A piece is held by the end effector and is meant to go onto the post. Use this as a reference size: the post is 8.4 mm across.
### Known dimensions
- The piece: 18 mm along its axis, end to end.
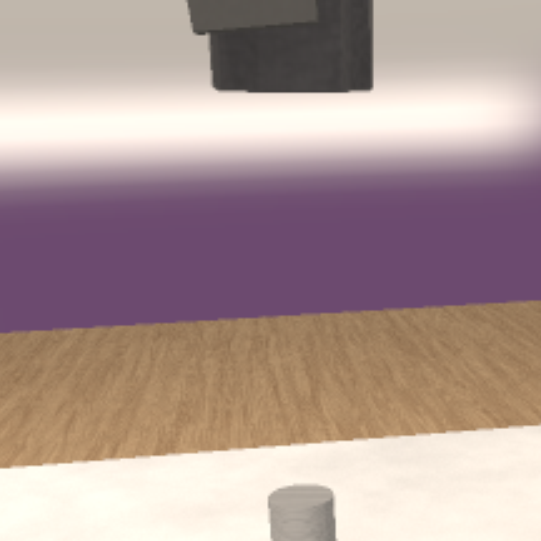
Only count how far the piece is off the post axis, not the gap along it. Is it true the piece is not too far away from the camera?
No
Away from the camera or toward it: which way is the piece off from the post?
away
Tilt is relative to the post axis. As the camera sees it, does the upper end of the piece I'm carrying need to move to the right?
No
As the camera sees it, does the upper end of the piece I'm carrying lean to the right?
Yes
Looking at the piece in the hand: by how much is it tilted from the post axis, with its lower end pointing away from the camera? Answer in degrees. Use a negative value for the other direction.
5
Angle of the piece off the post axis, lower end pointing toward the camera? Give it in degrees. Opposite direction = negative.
-5
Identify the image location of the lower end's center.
(292, 89)
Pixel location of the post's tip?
(300, 495)
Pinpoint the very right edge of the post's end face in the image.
(333, 493)
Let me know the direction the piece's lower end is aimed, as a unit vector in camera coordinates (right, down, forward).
[-0.01, 0.92, 0.40]
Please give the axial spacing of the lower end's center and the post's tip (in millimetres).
48.7
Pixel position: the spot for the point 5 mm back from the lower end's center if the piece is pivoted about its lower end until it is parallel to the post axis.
(289, 42)
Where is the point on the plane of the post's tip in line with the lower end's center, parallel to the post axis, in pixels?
(317, 486)
